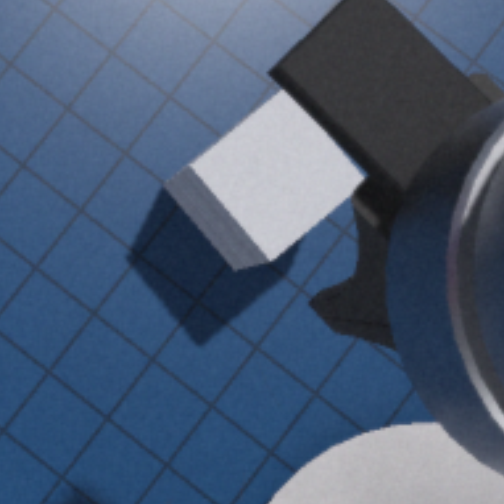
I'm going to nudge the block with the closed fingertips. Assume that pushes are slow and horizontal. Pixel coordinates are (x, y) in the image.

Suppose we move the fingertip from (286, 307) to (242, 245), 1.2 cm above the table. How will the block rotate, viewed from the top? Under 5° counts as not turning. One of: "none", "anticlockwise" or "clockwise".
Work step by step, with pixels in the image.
In the image, it goes mostly up.
The center of mass is at (258, 183). Projected to the push's height, it's at (248, 187).
The push's line passes left of the center of mass.
Pushing up, left of the center of mass, turns it clockwise.
Answer: clockwise
